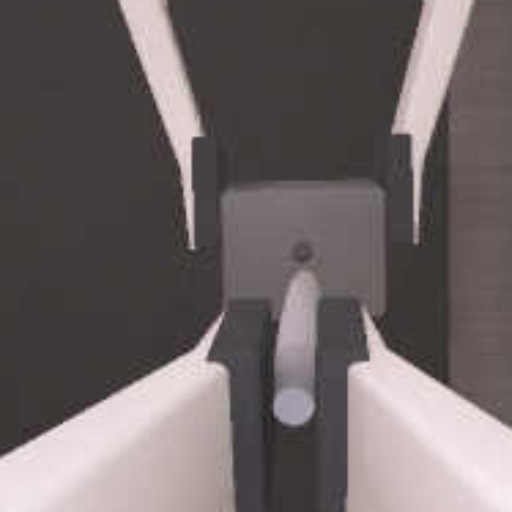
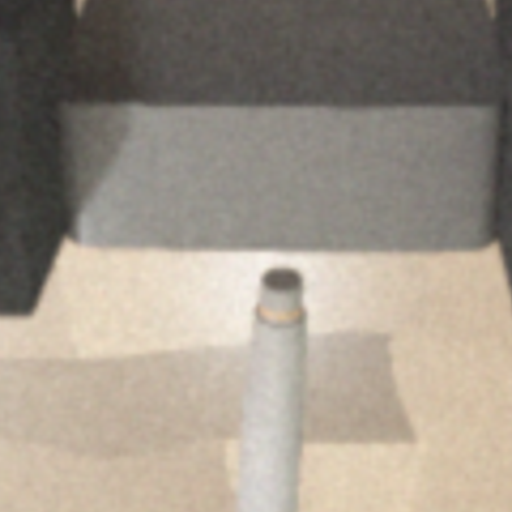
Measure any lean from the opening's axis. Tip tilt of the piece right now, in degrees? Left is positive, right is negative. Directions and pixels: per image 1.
-4°
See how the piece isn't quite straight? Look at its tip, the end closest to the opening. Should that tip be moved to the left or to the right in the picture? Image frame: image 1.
Left
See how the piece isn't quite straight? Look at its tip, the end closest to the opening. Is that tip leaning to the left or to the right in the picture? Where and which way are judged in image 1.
Right
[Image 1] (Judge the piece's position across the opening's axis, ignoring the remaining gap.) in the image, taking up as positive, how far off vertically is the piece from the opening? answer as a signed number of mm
-3 mm
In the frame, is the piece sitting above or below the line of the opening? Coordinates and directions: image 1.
Below
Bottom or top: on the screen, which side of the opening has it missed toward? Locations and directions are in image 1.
bottom
